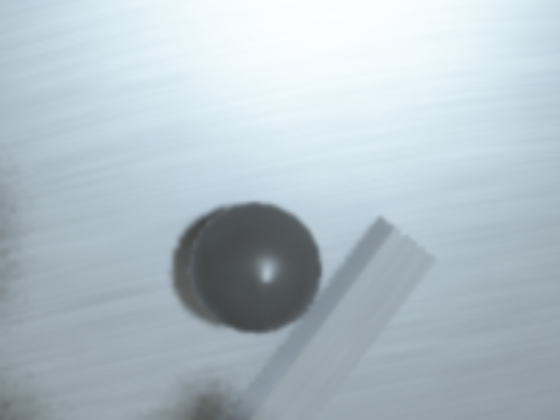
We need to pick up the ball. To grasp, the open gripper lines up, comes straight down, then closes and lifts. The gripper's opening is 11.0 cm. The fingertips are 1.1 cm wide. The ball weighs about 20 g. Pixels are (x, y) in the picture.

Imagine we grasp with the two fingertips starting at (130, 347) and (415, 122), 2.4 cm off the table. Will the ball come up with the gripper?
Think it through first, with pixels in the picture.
Way in: clear.
The fingers overlap it by 1.6 cm from their tips.
Width at the pads: 3.8 cm
Once gripped, the pads press on it about 15° from head-on.
Weight: about 20 g
Center of mass: (255, 267), 0.6 cm horizontally from the middle of where it's gripped
The pads can hold that.
Answer: Yes.
